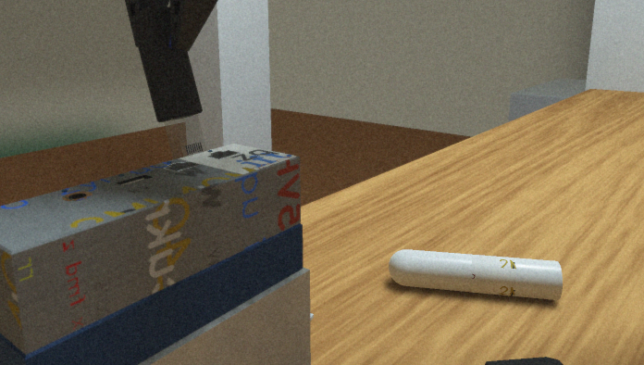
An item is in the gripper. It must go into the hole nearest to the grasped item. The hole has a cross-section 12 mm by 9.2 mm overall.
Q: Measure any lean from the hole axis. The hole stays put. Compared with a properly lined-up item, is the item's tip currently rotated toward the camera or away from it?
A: The tip is rotated 15° toward the camera.
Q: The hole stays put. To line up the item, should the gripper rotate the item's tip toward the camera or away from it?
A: Rotate the tip 15° away from the camera.
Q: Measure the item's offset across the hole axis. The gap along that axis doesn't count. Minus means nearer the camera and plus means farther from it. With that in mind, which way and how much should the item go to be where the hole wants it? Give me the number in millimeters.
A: +3 mm
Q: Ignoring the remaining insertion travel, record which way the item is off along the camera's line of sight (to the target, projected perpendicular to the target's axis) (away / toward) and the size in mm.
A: Toward, 3 mm
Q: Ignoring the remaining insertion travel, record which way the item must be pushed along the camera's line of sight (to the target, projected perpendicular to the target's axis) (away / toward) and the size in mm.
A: Away, 3 mm
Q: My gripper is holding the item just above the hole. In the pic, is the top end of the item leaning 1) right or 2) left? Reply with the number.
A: 2
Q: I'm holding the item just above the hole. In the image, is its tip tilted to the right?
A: Yes
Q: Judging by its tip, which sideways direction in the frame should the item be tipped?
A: Left
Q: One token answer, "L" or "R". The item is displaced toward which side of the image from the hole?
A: R
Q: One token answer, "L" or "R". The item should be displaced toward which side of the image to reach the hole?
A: L
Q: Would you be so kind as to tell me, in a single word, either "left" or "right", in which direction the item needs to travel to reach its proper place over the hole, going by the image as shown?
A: left
